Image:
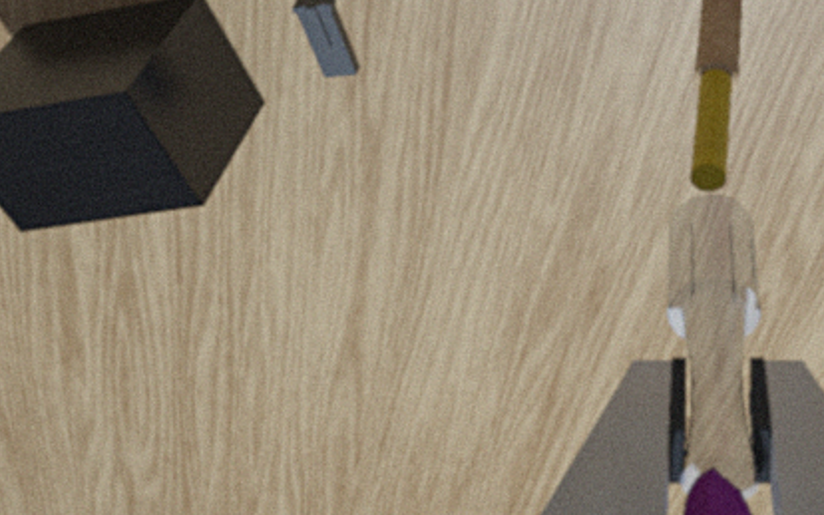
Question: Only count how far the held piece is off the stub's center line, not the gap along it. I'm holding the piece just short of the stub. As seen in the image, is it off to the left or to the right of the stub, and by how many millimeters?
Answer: To the right, 1.2 mm

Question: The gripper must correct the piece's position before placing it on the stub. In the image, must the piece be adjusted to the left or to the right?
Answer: To the left

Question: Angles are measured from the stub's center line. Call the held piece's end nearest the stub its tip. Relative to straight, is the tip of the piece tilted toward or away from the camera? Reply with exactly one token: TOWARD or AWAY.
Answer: AWAY

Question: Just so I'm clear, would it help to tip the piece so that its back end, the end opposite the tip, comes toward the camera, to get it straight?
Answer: No

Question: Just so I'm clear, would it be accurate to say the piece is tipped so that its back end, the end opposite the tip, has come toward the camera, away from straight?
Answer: Yes

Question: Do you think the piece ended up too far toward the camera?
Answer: No

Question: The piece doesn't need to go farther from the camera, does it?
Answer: No, it doesn't.

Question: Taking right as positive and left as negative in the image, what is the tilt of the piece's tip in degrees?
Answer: -4°

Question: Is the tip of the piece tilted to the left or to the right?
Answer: The tip is tilted to the left.
